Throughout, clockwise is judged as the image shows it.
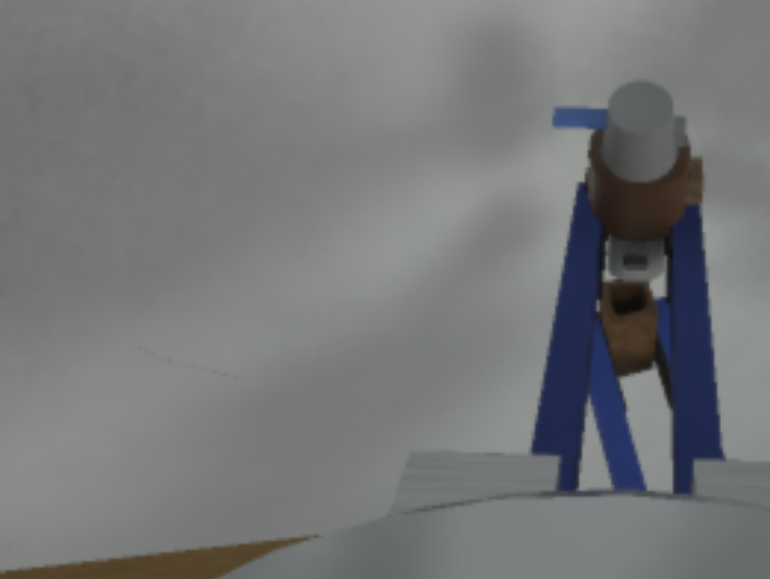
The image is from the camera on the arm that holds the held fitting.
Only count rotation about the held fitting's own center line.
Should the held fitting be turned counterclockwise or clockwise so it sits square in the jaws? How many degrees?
0°
